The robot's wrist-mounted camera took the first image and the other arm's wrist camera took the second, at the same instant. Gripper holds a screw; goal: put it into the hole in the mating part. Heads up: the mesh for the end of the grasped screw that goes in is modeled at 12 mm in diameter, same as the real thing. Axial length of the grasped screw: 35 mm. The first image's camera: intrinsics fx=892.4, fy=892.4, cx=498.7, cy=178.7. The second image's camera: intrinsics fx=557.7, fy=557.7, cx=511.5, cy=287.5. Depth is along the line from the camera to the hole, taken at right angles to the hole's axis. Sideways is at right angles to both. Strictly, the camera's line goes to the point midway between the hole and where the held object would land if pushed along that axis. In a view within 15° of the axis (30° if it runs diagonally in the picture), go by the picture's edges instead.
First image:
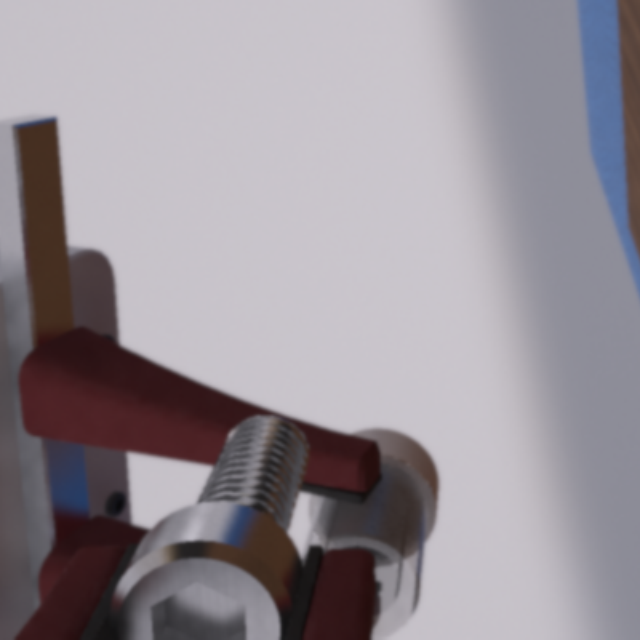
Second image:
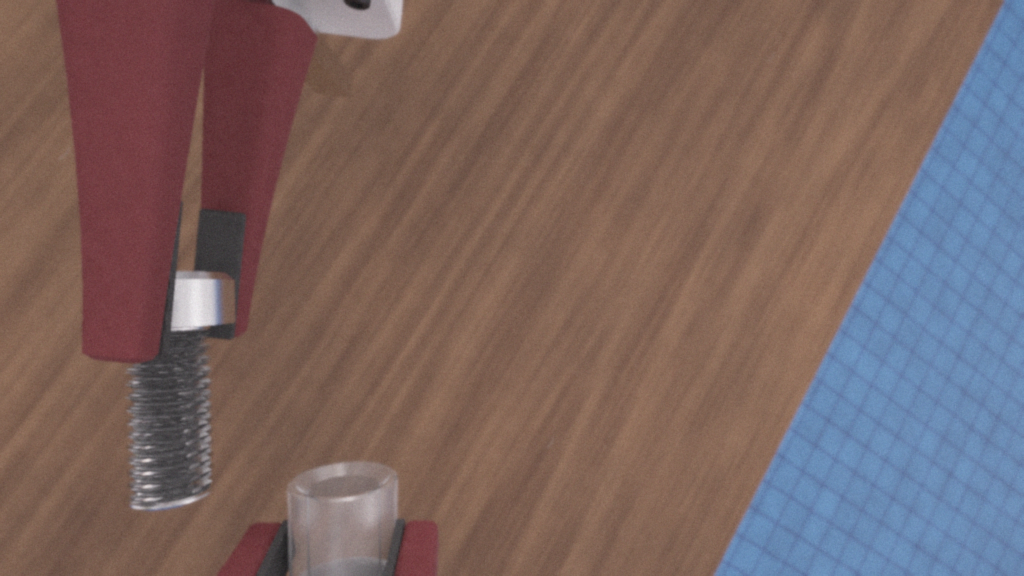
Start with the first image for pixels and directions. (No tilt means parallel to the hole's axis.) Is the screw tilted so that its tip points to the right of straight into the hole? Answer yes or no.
no

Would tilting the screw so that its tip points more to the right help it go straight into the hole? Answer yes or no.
yes

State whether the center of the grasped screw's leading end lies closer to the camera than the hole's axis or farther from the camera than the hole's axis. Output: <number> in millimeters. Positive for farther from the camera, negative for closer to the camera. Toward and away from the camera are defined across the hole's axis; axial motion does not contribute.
-19

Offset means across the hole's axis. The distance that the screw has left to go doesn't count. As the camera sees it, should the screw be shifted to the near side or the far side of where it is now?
the far side

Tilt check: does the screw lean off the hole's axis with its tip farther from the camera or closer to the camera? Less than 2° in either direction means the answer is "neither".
neither

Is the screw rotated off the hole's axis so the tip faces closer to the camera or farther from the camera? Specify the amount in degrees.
Farther, 1°
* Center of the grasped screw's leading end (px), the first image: (267, 452)
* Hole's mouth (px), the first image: (356, 590)
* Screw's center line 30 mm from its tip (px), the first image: (212, 595)
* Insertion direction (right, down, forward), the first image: [-0.02, -0.23, 0.97]
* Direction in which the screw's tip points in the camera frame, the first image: [-0.06, -0.21, 0.98]
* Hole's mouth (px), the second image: (343, 478)
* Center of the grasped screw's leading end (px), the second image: (172, 496)
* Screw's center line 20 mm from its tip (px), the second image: (169, 369)
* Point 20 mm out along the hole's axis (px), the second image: (342, 367)
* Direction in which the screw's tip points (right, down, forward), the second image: [0.02, 1.00, 0.00]
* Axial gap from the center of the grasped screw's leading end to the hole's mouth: 2 mm
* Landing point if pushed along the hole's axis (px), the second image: (172, 508)
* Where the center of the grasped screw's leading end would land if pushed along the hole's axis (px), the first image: (270, 445)
